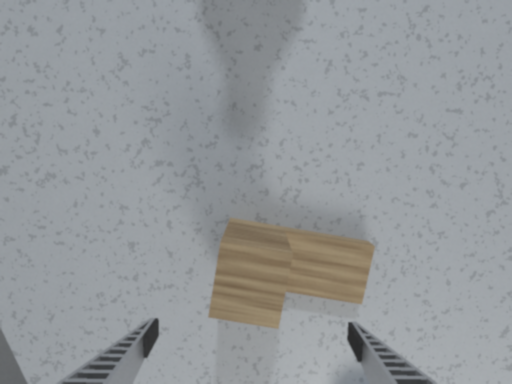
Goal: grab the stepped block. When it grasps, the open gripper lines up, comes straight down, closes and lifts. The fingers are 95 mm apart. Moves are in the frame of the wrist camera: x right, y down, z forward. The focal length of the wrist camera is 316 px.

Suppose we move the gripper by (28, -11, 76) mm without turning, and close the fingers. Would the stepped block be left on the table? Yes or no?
Yes

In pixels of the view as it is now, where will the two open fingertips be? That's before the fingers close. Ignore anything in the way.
(227, 269) and (354, 271)

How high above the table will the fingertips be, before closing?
33 mm
